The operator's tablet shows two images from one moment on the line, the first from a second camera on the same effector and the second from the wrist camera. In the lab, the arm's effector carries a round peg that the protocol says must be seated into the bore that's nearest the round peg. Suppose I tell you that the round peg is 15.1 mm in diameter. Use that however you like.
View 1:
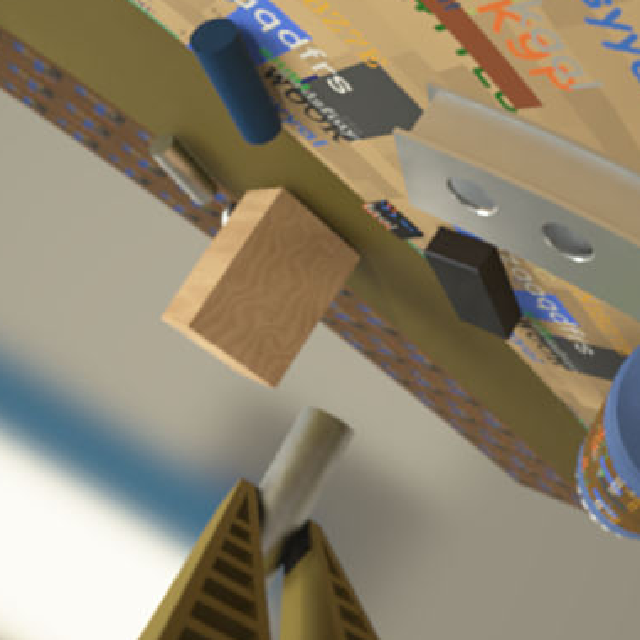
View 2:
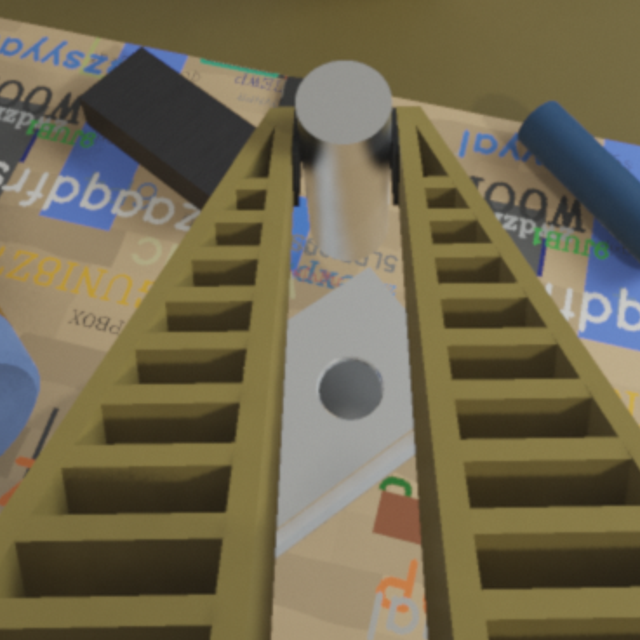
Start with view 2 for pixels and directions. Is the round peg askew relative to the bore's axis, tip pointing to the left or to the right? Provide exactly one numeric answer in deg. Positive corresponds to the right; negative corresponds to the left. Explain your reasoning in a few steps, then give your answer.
Tip at [349, 223]
30 mm back along its center line: [345, 151]
If it were straight, that would be at [348, 132]
The difference has a component of 2.9 px to the left
At about 5.88 px/mm, that's 2.9 / 5.88 = 0.5 mm
Its rear end leans asin(0.5 / 30) = 1° that way, so its tip points to the right
Answer: 1
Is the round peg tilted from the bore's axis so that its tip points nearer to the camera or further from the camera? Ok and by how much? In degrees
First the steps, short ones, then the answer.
If it were straight, the round peg would be seen about 31° from end-on
It's seen about 24° from end-on
Its rear end leans 31 - 24 = 7° nearer to the camera, so its tip points further from the camera
Answer: further, 7 deg
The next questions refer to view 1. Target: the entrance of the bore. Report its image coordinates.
[471, 196]
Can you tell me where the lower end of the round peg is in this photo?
[329, 420]
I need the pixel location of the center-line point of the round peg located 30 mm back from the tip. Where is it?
[273, 519]
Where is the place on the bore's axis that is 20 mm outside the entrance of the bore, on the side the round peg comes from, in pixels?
[437, 249]
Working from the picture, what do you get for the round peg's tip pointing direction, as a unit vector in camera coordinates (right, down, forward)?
[0.49, -0.86, 0.13]
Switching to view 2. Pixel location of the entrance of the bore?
[350, 387]
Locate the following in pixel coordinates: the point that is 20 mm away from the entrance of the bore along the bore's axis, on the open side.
[350, 352]
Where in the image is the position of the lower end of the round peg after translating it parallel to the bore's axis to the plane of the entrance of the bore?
[349, 388]
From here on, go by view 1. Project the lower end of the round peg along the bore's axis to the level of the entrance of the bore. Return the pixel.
[471, 196]
